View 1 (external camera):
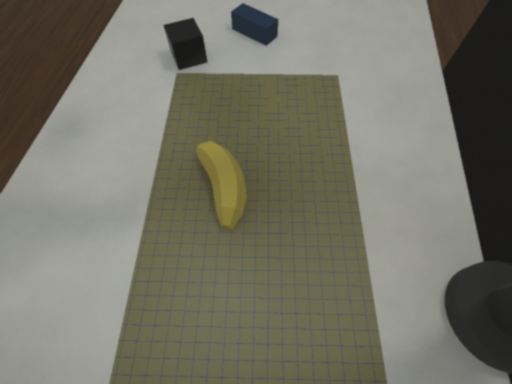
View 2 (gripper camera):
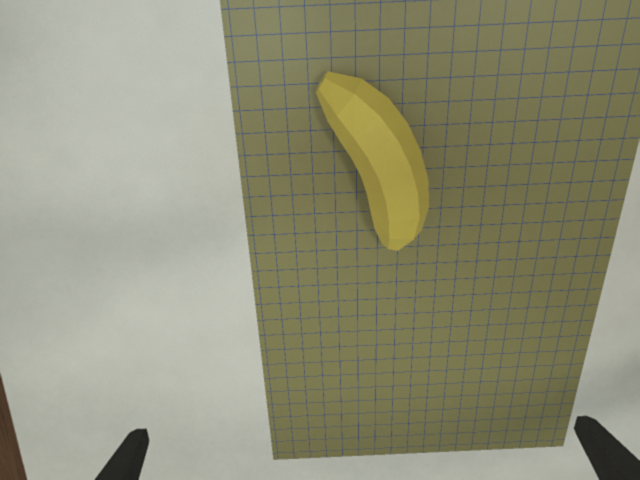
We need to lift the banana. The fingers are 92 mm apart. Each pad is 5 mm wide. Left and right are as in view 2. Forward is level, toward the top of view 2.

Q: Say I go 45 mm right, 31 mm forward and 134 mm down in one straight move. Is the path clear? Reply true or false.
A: true
